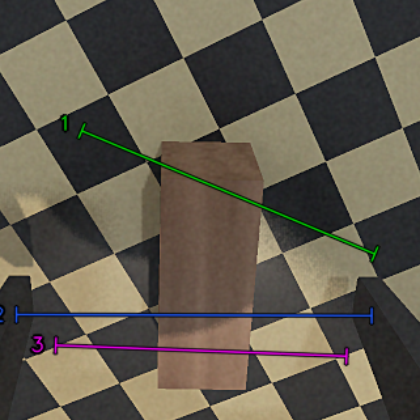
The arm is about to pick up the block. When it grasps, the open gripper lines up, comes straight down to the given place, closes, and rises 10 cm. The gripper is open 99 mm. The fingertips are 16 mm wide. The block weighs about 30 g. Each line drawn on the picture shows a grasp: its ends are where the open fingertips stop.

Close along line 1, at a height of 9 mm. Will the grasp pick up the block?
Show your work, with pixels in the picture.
Open fingertips: (81, 130) and (374, 254)
Way in: clear.
The fingers overlap it by 17 mm from their tips.
Width at the pads: 33 mm
Once gripped, the pads press on it about 10° from head-on.
Weight: about 30 g
Center of mass: (203, 266), 27 mm horizontally from the middle of where it's gripped
The pads can hold that.
Answer: Yes.
